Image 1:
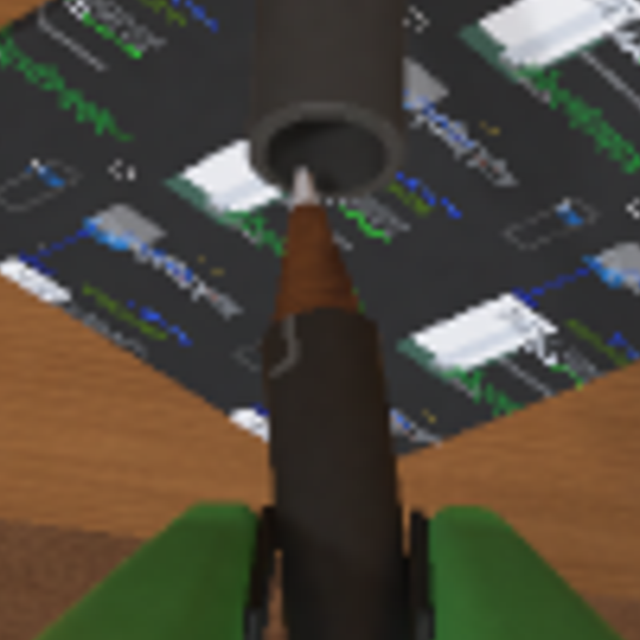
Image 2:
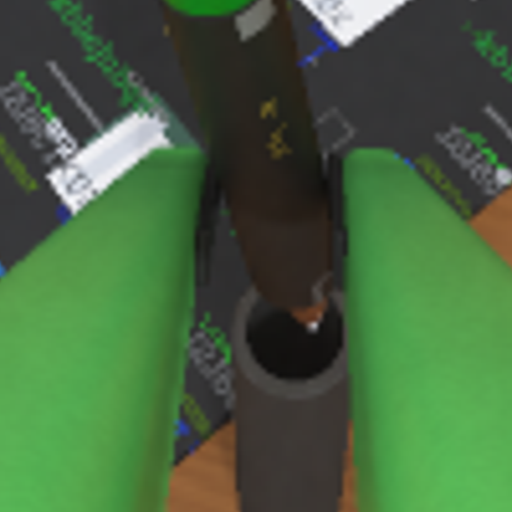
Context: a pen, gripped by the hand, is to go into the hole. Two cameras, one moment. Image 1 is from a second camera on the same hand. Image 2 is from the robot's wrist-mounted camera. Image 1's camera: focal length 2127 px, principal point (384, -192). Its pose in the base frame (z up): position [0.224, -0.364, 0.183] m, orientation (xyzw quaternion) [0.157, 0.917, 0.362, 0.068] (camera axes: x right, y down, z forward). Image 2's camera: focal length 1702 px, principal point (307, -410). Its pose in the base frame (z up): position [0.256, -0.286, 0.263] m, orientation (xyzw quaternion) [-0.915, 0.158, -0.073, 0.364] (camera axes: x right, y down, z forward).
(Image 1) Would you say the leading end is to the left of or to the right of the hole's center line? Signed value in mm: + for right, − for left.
-2.1
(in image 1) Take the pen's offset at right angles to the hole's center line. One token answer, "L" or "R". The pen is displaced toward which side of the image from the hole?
L
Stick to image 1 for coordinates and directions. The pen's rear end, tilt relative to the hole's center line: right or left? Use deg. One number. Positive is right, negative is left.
7
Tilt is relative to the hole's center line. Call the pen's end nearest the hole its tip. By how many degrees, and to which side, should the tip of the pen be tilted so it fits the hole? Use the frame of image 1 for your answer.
7° to the right
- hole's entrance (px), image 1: (325, 156)
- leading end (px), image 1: (302, 171)
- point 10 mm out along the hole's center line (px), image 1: (322, 246)
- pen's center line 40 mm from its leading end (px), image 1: (345, 583)
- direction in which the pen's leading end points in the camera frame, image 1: [-0.11, -0.68, 0.72]
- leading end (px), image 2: (313, 325)
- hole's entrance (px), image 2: (295, 330)
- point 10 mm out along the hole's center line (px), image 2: (296, 296)
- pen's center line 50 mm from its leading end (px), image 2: (258, 124)
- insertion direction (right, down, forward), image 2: [-0.02, 0.69, 0.72]
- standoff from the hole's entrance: 1.9 mm
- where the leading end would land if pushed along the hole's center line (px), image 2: (312, 331)
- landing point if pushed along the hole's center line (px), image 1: (303, 154)
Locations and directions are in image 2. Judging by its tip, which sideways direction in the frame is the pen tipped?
Right
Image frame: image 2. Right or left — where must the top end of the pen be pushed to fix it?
It must be pushed to the right.
